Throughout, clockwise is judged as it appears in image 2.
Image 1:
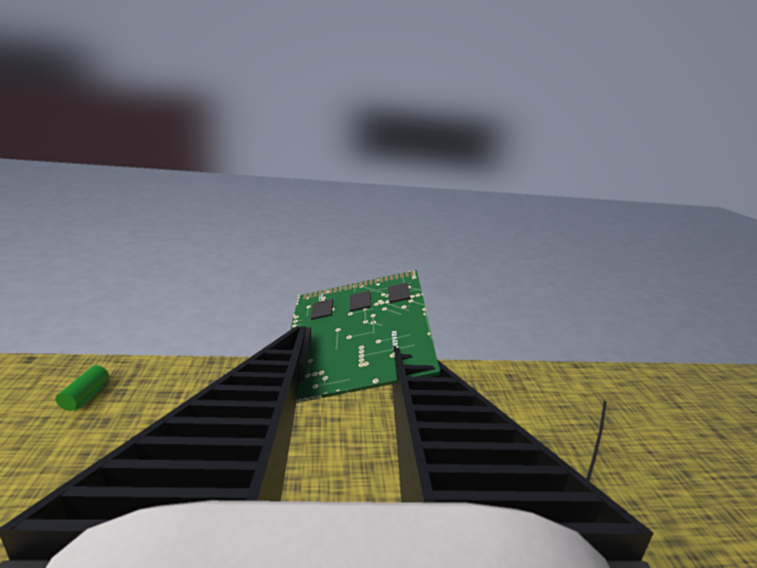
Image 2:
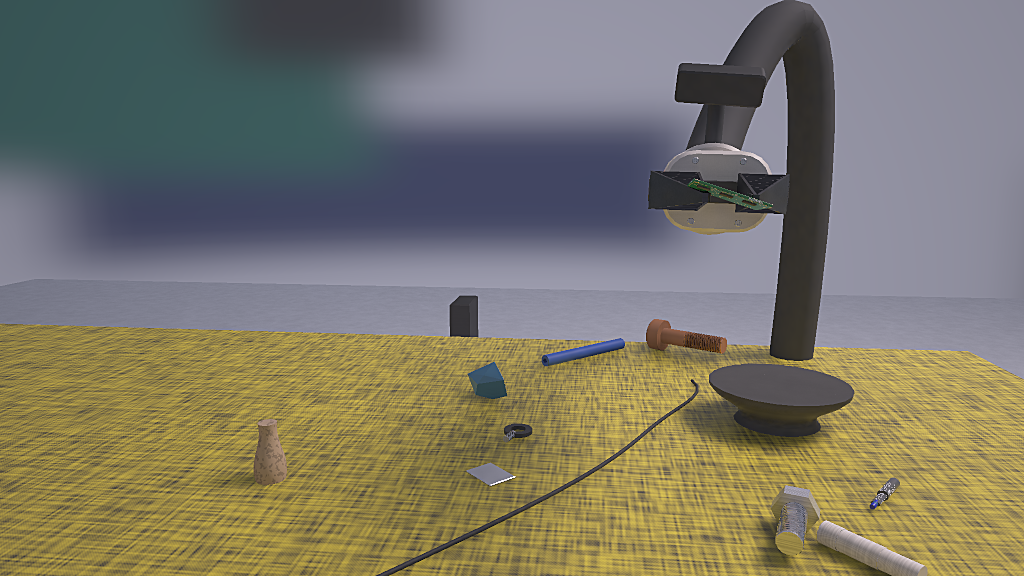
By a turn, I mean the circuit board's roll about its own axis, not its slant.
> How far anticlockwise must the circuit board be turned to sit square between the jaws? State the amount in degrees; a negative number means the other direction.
17

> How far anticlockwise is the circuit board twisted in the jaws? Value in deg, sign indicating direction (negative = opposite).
-17
